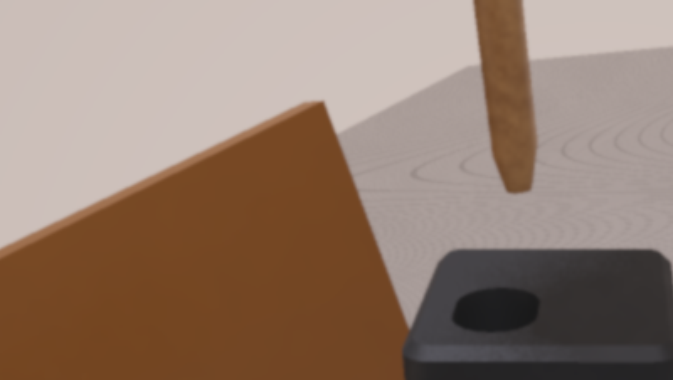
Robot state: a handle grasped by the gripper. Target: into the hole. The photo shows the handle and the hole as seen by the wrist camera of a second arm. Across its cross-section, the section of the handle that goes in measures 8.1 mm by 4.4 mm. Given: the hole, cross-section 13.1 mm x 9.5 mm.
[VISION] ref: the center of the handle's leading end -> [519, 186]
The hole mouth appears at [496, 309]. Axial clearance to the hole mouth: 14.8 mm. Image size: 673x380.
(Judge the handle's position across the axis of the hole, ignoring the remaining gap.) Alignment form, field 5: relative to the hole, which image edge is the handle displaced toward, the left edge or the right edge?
Right edge
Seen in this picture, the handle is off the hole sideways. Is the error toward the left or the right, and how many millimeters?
Toward the right, 3.1 mm
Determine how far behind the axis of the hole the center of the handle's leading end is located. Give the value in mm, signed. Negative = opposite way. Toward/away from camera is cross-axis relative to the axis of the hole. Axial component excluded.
-3.2
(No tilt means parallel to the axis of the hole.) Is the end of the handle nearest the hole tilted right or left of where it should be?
right
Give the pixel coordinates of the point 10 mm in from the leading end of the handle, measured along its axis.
[508, 88]
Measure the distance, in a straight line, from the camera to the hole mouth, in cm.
12.5 cm
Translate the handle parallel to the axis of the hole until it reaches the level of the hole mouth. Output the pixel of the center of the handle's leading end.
[524, 319]
